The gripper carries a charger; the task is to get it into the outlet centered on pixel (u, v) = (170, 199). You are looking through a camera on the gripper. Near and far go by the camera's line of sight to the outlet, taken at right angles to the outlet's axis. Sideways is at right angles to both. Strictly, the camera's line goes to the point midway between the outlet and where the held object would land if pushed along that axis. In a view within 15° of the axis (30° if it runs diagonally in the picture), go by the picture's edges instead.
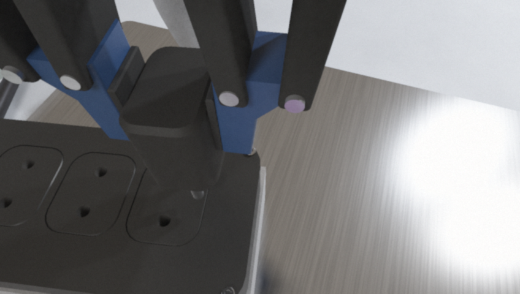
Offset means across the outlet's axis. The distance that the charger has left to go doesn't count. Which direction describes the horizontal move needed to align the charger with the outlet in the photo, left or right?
Left
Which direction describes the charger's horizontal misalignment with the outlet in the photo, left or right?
Right
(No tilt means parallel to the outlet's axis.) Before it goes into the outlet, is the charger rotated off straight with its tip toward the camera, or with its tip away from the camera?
It's rotated with its tip toward the camera.
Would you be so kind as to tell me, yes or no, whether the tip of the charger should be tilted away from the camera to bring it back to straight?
Yes
